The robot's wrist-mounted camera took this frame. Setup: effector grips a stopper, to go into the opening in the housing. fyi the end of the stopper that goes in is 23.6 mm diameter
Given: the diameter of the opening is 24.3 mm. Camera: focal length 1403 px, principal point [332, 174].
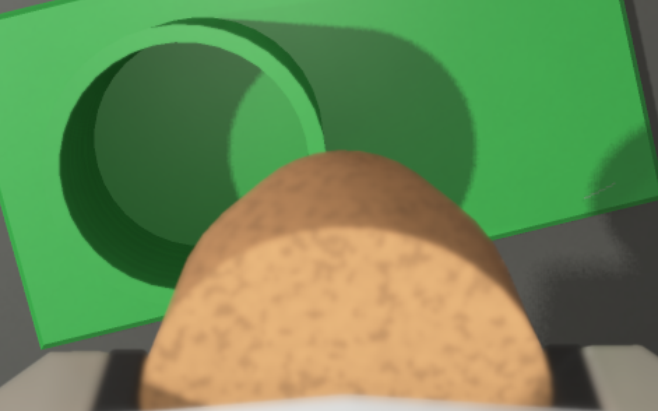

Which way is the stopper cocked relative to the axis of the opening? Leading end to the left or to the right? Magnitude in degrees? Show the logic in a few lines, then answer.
Leading end at [344, 260]
20 mm back along its center line: [345, 392]
If it were straight, that would be at [353, 324]
The difference has a component of 7.3 px to the left
At about 16.04 px/mm, that's 7.3 / 16.04 = 0.5 mm
Its back end leans asin(0.5 / 20) = 1° that way, so its leading end points to the right
Answer: Right, 1 degree
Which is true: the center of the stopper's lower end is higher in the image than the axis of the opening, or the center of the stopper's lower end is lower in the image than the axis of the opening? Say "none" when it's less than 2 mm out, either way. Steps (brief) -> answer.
Leading end at [344, 260], opening at [184, 167]
Gap along the axis ≈ 30.7 mm
Pushed straight in, it lands at [335, 198]
Its miss has a component of 31.1 px toward the bottom of the picture
Scale that way ≈ 10.16 px/mm
Offset = 31.1 / 10.16 = 3.1 mm
Answer: Lower
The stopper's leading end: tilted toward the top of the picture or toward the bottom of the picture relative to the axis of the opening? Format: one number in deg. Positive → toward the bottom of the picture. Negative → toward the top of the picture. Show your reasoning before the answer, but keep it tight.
Leading end at [344, 260]
20 mm back along its center line: [345, 392]
If it were straight, that would be at [353, 324]
The difference has a component of 70.7 px toward the bottom of the picture
At about 15.61 px/mm, that's 70.7 / 15.61 = 4.5 mm
Its back end leans asin(4.5 / 20) = 13° that way, so its leading end points toward the top of the picture
Answer: -13
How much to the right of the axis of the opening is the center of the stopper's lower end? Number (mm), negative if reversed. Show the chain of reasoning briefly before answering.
Leading end at [344, 260], opening at [184, 167]
Gap along the axis ≈ 30.7 mm
Pushed straight in, it lands at [335, 198]
Its miss has a component of 150.3 px to the right
Scale that way ≈ 10.27 px/mm
Offset = 150.3 / 10.27 = 14.6 mm
Answer: 14.6
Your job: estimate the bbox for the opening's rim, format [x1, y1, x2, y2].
[60, 43, 308, 288]
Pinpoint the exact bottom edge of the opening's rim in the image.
[186, 289]
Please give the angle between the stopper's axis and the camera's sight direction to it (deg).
24 degrees
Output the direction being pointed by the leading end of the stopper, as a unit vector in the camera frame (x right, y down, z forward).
[0.00, -0.36, 0.93]
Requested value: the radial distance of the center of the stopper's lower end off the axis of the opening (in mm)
15.0 mm
